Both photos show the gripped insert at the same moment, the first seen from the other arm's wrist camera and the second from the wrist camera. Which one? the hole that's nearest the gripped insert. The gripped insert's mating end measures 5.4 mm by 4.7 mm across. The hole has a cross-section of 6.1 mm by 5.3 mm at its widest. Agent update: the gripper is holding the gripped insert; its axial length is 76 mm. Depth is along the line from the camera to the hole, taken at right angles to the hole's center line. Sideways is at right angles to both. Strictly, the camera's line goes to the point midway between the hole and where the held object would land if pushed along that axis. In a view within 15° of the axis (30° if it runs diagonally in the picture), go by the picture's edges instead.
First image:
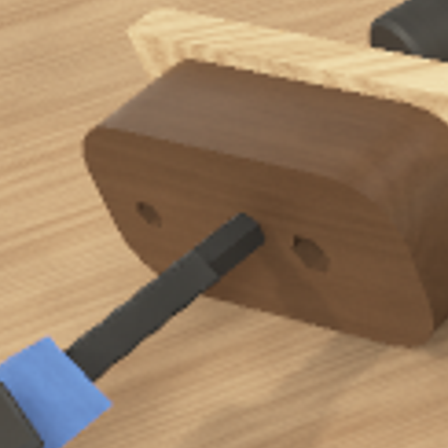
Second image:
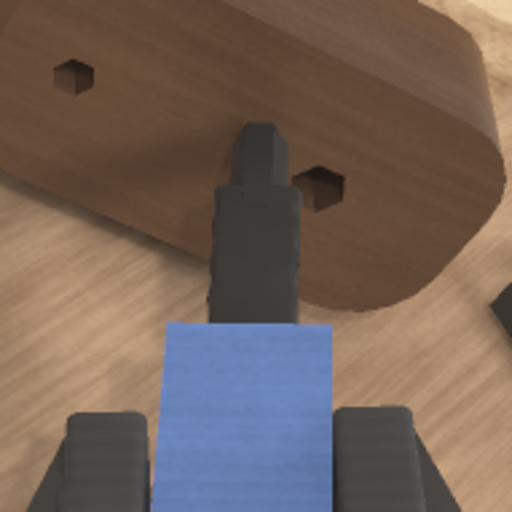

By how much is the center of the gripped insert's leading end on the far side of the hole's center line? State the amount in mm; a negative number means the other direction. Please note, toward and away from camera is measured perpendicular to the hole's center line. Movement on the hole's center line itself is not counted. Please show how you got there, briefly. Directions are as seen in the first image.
The first image: tip at (251, 227), hole at (311, 254)
The second image: tip at (260, 140), hole at (316, 189)
Let g be the gap along the axis, d the offset away from the first image's camera, and s the offset downward in the first image
s ≈ -7.3 mm
In the first image it looks 2.7 mm out along the axis: 0.85 g + 0.52 d + 0.01 s = 2.7
In the second image it looks -4.8 mm across the axis (right is positive): -1.0 d + 0.02 s = -4.8
Solving: g = 0.4 mm, d = 4.7 mm
Answer: 4.7
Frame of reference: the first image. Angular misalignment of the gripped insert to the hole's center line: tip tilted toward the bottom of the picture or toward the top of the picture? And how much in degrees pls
3° down
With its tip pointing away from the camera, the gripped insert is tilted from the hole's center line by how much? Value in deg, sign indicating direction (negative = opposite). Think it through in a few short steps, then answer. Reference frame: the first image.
If it were straight, the gripped insert would be seen about 59° from end-on
It's seen about 64° from end-on
Its back end leans 64 - 59 = 5° further from the camera, so its tip points nearer to the camera
Answer: -5
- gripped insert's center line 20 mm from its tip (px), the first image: (132, 322)
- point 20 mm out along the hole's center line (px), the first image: (205, 354)
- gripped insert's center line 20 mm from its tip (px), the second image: (254, 280)
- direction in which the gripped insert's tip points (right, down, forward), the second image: [0.04, -0.74, 0.67]
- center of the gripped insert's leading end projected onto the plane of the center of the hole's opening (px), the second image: (260, 137)
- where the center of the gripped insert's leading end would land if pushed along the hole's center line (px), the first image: (253, 226)
